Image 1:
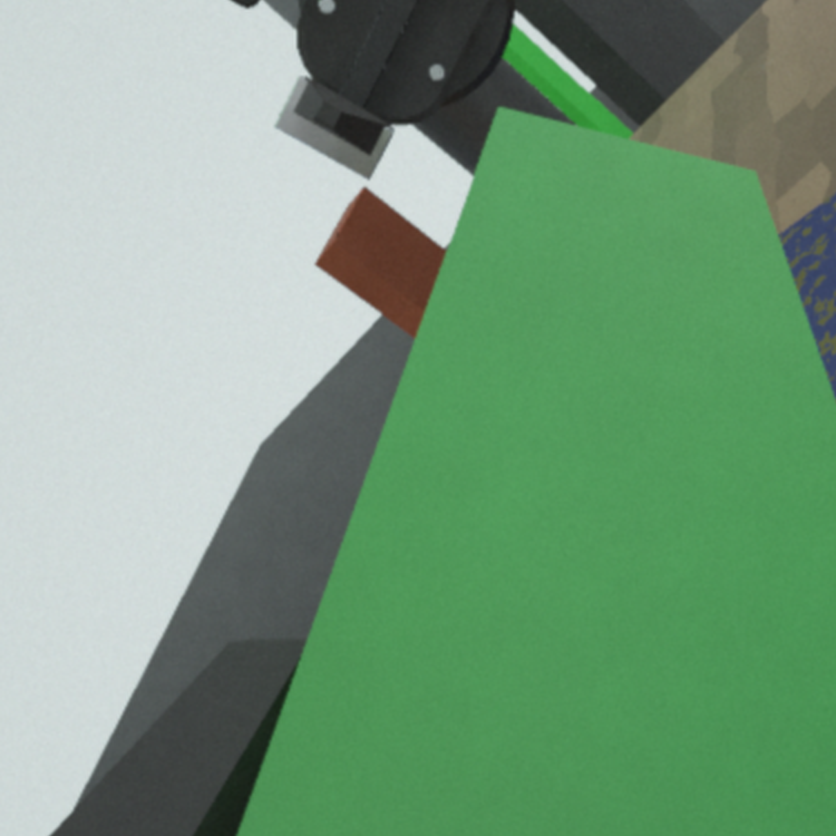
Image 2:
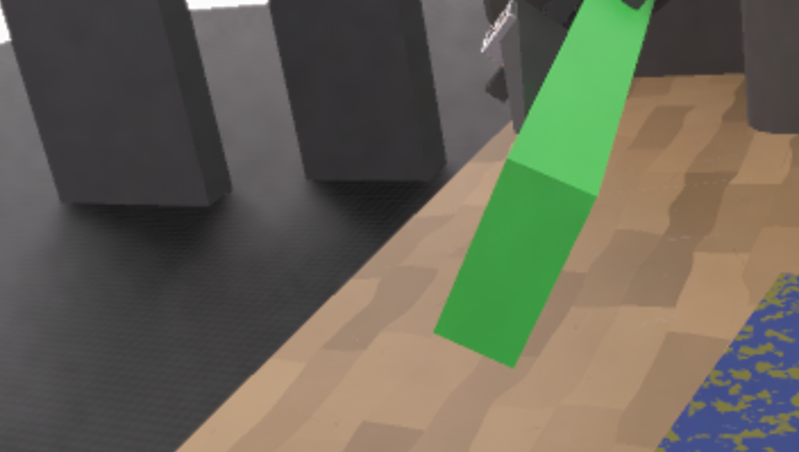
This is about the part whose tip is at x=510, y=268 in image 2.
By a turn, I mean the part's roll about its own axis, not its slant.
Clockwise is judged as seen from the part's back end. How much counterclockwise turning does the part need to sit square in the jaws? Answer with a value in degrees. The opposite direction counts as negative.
14
